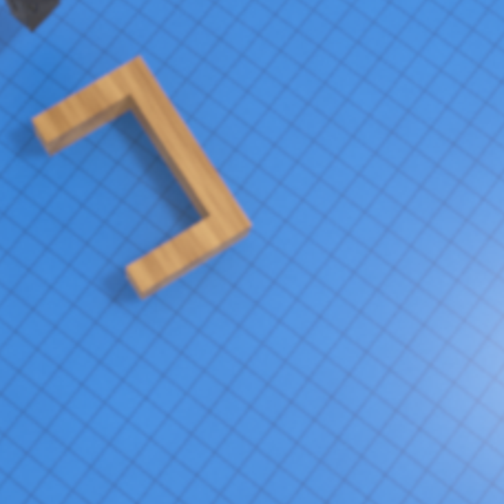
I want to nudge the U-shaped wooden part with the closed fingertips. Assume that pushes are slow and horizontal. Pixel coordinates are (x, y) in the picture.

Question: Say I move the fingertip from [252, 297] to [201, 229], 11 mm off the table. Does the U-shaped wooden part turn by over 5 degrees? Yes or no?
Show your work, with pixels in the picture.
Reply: In the picture, it goes mostly up.
The center of mass is at [156, 168].
The push's line passes through the center of mass.
Pushing up, through the center of mass, slides it with almost no turn.
Answer: No
